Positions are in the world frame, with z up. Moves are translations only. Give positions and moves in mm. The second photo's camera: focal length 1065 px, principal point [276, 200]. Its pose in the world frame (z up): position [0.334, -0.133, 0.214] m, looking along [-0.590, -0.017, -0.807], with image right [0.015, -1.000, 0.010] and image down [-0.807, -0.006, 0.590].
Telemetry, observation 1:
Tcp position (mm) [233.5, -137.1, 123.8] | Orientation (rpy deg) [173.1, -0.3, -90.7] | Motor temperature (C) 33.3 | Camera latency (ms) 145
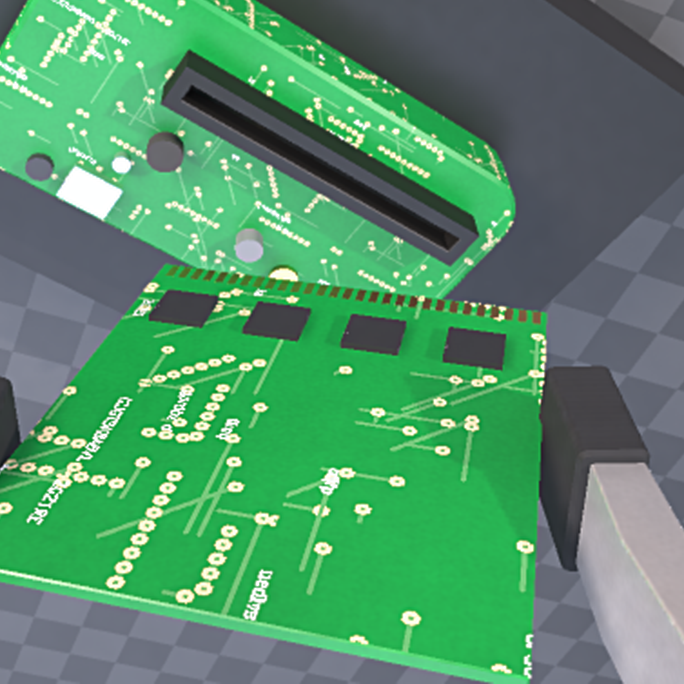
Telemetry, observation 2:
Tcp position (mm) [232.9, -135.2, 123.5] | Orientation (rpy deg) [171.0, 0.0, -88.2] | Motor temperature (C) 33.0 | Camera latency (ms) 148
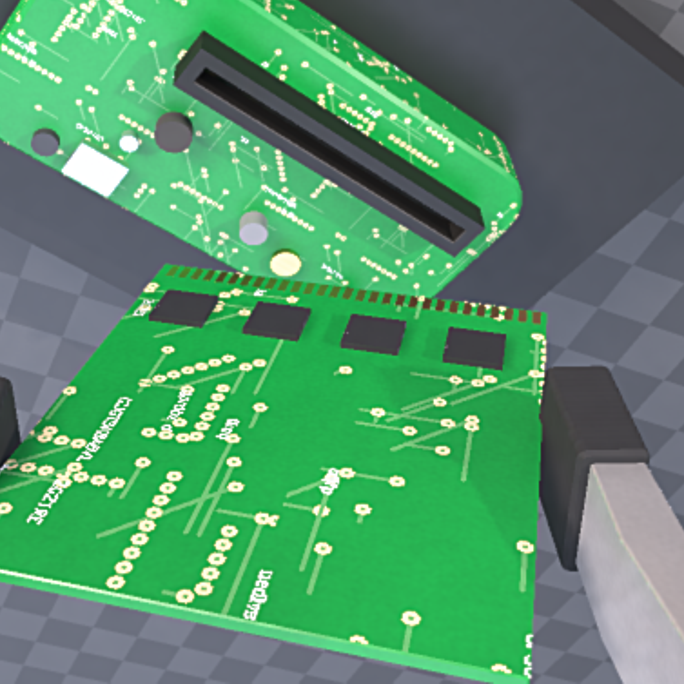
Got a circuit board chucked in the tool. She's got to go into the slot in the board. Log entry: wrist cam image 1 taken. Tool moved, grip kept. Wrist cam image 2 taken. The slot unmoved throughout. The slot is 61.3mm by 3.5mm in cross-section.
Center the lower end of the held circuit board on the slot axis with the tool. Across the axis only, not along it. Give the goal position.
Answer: [230.1, -135.8, 123.5]
